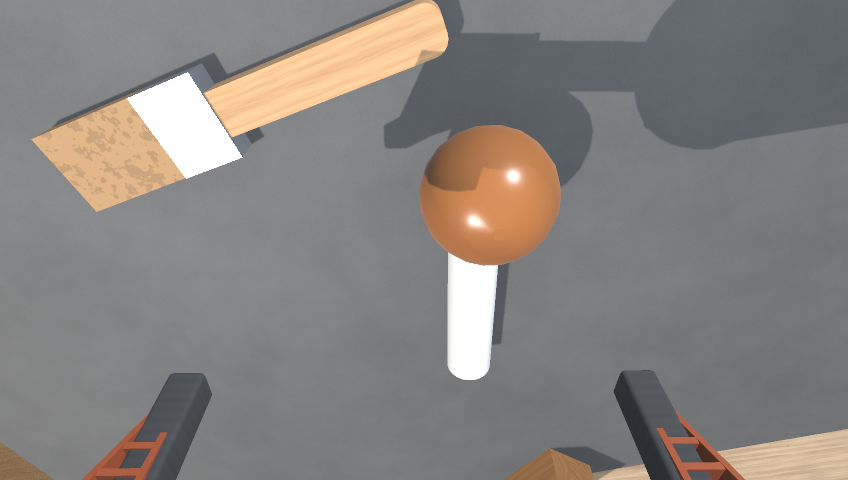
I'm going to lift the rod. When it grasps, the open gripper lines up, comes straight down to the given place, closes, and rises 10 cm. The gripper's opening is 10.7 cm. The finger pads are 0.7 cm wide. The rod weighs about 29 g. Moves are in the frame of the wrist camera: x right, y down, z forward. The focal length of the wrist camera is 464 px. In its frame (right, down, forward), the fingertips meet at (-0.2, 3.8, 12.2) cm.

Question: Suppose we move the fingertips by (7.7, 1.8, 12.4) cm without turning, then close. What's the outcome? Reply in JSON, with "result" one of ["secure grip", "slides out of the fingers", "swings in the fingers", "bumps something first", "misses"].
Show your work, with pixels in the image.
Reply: Open fingertips: (464, 345) and (664, 344)
Their height above the table: 1.1 cm
Way in: a finger hits the rod at (465, 356).
Answer: {"result": "bumps something first"}
